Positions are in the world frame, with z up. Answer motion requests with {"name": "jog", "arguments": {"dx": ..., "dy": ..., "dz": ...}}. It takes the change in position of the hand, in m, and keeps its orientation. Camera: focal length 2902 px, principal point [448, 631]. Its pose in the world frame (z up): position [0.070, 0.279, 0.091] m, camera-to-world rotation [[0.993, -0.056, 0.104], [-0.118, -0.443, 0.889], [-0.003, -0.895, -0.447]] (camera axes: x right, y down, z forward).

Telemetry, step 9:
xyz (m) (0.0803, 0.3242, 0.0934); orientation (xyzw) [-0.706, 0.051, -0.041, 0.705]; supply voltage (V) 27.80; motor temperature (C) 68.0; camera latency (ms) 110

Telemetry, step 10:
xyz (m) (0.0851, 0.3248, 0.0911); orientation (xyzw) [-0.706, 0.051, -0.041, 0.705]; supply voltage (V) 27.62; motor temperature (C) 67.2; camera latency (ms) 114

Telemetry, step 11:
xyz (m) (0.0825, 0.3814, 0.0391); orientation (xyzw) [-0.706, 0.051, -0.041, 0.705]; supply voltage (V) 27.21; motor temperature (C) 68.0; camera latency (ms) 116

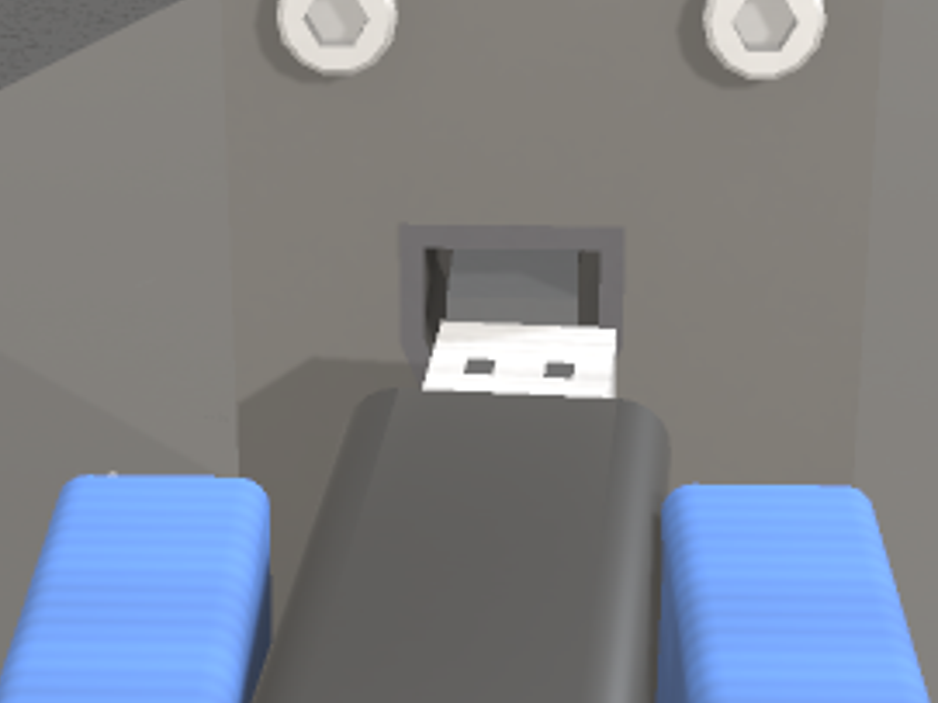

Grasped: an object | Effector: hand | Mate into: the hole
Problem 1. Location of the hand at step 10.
(0.0851, 0.3248, 0.0911)

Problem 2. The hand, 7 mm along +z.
{"name": "jog", "arguments": {"dx": 0.0000, "dy": 0.0000, "dz": 0.0070}}
